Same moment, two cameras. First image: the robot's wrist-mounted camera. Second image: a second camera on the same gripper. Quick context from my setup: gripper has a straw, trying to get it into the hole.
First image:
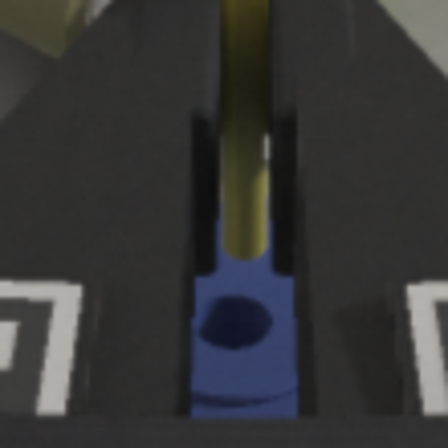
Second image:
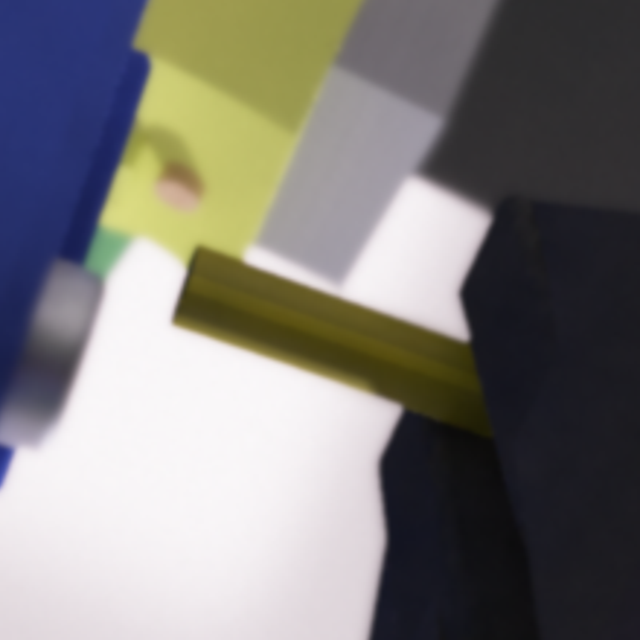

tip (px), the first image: (244, 246)
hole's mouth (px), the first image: (232, 321)
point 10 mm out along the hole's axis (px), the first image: (232, 252)
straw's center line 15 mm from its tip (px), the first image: (244, 134)
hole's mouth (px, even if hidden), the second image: (77, 277)
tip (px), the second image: (183, 284)
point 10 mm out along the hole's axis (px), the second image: (280, 347)
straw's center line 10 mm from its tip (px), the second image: (363, 348)
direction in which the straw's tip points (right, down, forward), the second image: [-0.91, -0.32, -0.27]
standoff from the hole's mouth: 5.2 mm
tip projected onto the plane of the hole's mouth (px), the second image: (85, 250)
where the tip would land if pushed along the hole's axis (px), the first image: (244, 281)
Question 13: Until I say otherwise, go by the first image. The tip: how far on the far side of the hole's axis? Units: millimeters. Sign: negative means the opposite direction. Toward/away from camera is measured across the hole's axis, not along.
6.1
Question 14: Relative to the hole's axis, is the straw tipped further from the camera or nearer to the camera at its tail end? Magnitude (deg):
0.0 deg
